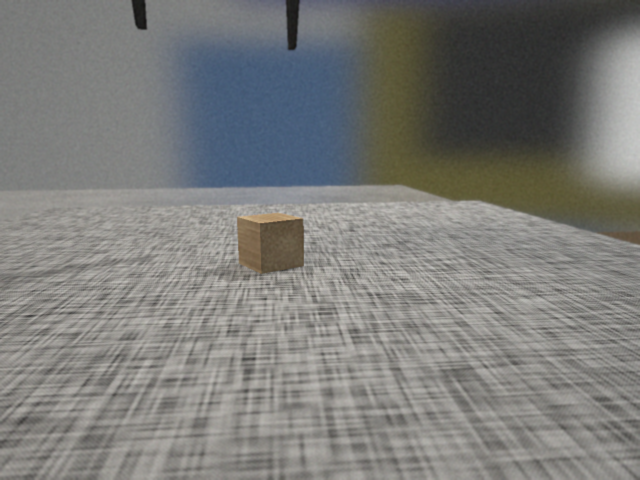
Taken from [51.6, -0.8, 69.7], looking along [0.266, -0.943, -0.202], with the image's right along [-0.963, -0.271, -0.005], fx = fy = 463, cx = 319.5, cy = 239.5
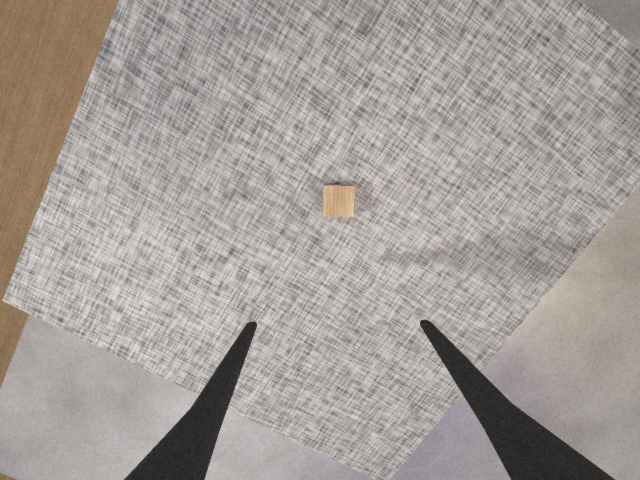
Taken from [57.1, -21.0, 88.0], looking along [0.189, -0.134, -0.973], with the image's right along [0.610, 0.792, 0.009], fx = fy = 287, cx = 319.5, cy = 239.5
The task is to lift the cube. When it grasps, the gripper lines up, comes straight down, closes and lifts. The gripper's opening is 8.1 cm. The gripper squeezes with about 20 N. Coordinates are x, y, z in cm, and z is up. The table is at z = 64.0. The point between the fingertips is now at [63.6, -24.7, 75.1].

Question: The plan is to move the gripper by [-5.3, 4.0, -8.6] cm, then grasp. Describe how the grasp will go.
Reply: The fingers miss it, and close on air.

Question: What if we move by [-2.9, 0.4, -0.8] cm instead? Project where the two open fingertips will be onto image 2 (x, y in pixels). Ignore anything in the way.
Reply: [228, 270] and [389, 268]

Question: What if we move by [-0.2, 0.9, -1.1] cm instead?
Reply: [271, 303] and [424, 301]

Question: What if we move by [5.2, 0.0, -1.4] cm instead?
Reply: [320, 376] and [460, 374]

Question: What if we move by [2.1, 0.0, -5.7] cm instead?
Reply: [293, 304] and [408, 303]

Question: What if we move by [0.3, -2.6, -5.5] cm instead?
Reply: [247, 307] and [363, 306]

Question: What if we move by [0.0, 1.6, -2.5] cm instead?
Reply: [286, 286] and [427, 285]

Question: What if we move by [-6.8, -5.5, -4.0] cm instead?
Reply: [129, 261] and [261, 260]
